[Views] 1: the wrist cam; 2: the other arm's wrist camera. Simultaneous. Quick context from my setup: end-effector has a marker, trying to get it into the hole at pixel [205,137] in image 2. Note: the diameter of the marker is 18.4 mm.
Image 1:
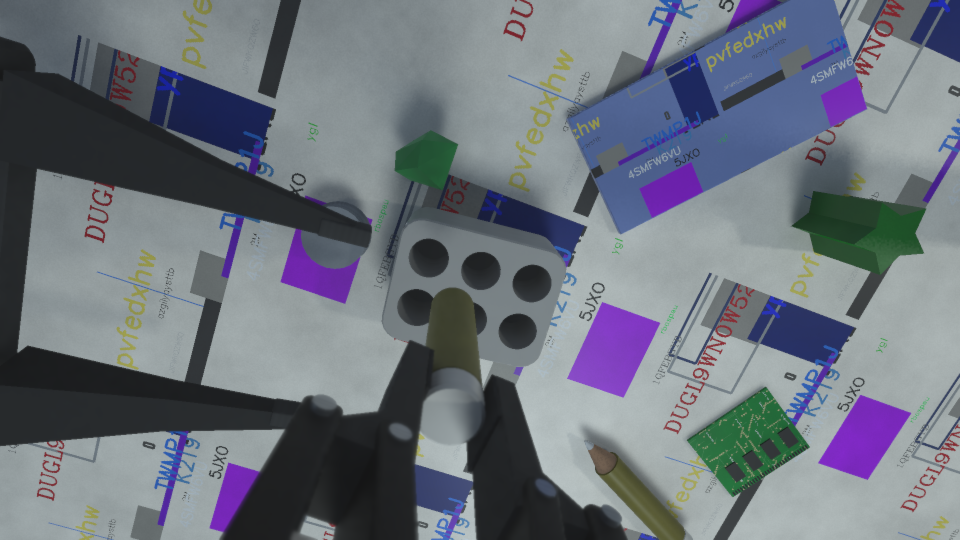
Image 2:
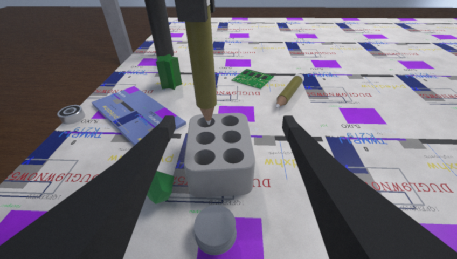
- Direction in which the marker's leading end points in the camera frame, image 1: [-0.05, -0.25, 0.97]
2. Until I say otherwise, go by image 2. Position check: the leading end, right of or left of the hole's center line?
Right
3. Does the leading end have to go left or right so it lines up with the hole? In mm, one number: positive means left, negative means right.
4.7
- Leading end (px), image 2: (208,124)
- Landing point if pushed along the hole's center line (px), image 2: (210,146)
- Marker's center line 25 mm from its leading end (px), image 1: (452,309)
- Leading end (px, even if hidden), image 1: (452,292)
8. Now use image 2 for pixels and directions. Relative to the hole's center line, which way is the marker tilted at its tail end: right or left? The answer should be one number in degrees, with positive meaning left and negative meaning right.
1
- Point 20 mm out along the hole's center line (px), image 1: (482,281)
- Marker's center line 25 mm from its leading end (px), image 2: (206,101)
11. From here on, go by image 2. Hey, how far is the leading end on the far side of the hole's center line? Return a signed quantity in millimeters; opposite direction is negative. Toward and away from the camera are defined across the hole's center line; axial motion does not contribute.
-13.5
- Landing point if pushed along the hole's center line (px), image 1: (454,275)
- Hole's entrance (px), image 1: (480,271)
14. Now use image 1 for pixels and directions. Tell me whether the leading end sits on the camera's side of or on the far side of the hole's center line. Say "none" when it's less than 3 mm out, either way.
none
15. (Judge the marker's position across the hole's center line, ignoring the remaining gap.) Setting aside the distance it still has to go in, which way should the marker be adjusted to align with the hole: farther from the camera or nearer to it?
Nearer
